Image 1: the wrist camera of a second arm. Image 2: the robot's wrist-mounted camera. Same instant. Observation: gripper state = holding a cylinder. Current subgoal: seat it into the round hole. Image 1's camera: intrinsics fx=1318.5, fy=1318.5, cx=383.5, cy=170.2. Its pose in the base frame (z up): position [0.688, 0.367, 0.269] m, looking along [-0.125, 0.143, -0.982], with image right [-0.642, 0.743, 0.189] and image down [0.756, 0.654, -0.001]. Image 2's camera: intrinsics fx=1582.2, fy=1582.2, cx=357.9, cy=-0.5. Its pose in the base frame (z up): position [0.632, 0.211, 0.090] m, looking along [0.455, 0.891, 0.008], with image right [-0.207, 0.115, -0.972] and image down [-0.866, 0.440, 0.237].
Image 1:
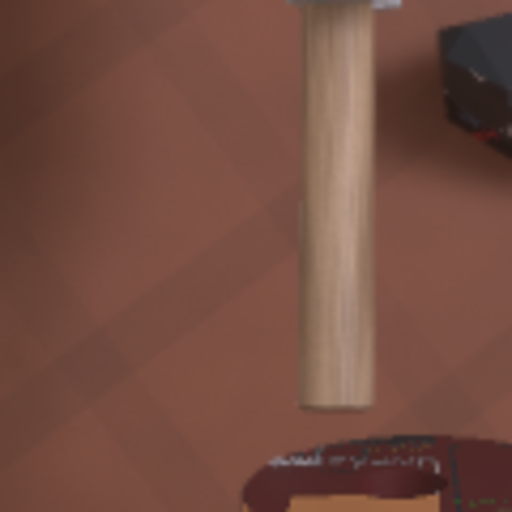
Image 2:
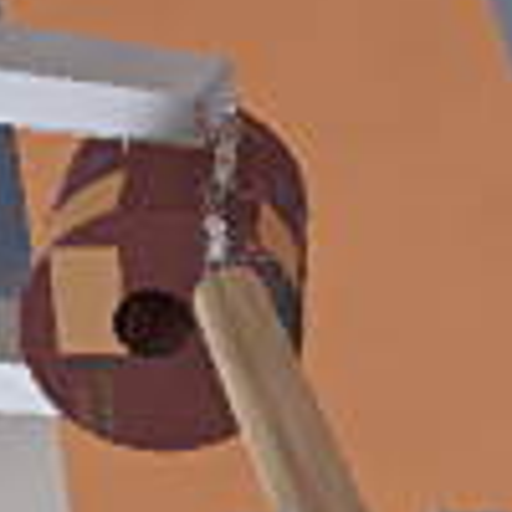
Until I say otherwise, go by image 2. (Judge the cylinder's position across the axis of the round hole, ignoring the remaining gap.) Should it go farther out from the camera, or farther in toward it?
Farther out from the camera, 9 mm.

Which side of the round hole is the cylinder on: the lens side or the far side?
the lens side

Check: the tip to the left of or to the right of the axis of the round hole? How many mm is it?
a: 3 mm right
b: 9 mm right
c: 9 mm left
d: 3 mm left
b

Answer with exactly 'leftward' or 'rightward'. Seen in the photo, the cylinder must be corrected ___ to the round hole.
leftward

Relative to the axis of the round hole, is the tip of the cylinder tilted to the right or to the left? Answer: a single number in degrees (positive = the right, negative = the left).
-16.1
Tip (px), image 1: [335, 411]
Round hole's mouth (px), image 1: [399, 483]
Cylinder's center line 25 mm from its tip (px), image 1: [336, 201]
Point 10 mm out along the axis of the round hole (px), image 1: [397, 393]
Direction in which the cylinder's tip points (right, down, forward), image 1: [0.00, 0.98, -0.21]
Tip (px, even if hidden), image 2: [228, 295]
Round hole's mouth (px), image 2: [152, 324]
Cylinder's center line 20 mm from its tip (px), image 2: [266, 384]
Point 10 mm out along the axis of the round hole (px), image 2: [143, 367]
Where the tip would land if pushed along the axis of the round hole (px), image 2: [231, 272]
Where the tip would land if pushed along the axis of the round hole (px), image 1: [336, 457]

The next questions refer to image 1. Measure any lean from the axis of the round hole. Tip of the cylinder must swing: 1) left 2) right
2

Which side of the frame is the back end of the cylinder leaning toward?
Right
